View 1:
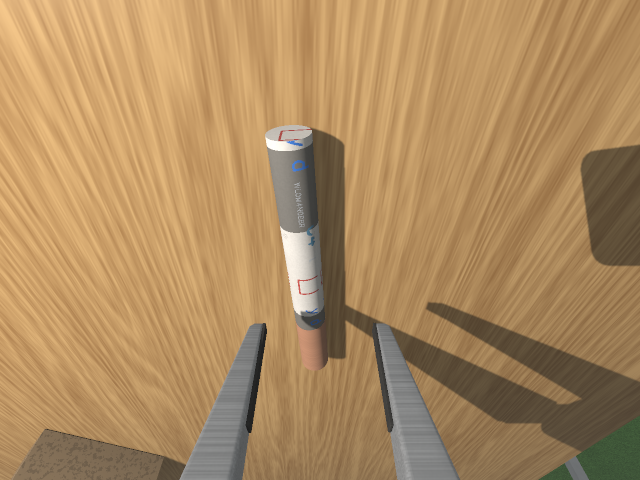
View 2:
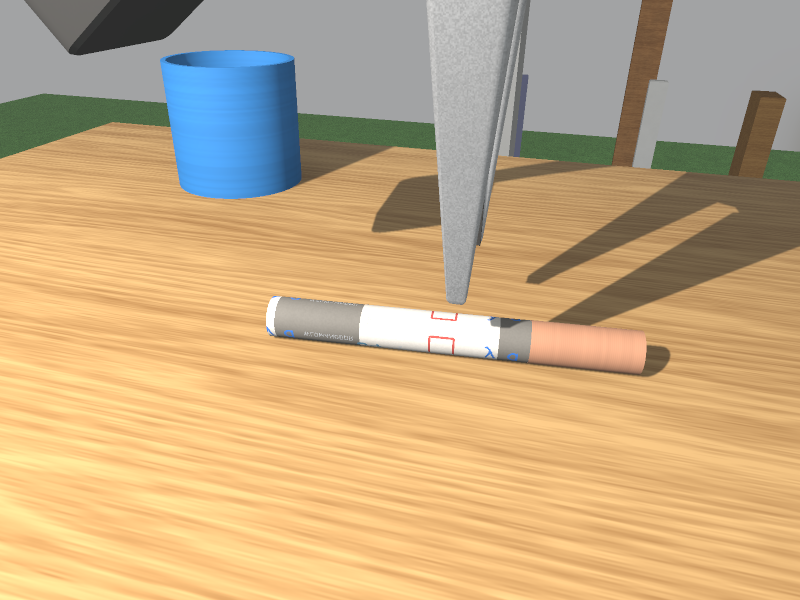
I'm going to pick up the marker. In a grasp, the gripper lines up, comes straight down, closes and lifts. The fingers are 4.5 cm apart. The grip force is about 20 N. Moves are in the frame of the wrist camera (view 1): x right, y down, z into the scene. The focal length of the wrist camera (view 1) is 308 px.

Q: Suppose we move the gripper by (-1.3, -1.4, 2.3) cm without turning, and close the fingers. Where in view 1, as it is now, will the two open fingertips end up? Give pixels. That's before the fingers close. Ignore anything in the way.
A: (247, 285) and (337, 285)

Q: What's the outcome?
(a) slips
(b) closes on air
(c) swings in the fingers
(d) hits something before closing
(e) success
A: e
